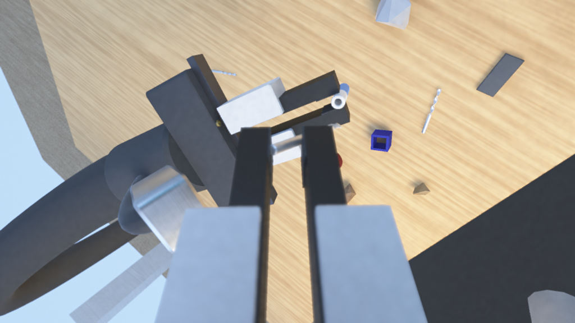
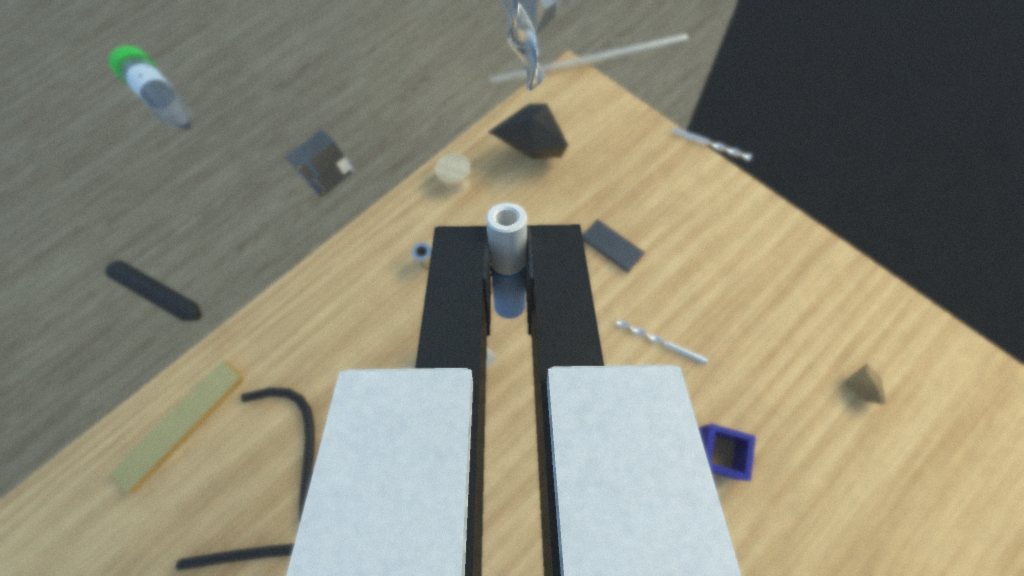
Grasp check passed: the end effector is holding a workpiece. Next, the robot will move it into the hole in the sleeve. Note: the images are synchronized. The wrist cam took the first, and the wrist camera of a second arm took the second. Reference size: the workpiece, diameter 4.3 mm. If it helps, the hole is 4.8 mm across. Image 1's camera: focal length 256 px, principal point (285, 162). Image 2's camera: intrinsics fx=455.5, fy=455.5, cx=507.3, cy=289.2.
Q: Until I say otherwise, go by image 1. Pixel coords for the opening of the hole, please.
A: (337, 102)
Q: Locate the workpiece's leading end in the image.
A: (338, 125)
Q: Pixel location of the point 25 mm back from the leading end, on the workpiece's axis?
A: (314, 134)
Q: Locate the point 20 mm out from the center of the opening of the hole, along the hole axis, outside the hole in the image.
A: (333, 112)
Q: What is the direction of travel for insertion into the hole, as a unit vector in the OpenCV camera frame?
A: [0.29, -0.48, 0.83]
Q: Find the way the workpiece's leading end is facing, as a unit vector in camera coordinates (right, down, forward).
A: [0.60, -0.27, 0.75]
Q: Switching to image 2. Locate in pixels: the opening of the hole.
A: (506, 216)
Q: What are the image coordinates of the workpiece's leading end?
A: (535, 81)
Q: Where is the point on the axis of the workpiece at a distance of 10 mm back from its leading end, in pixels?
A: (519, 30)
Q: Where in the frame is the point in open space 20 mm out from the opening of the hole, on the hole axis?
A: (503, 135)
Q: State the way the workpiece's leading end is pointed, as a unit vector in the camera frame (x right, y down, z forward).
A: [0.29, 0.32, 0.90]
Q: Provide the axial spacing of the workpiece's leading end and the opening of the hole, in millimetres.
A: 28.7
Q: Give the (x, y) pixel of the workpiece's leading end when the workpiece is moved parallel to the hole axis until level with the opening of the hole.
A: (532, 208)
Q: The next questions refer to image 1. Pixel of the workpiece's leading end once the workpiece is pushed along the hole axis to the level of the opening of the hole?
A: (343, 109)
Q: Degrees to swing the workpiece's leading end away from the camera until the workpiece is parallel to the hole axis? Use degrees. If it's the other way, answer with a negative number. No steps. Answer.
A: -3
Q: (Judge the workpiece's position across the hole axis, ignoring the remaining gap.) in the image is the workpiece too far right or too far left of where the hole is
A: too far right
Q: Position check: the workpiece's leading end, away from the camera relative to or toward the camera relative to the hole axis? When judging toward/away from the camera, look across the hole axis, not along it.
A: Away
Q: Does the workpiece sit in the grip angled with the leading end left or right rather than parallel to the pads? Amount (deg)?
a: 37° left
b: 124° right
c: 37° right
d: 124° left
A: c
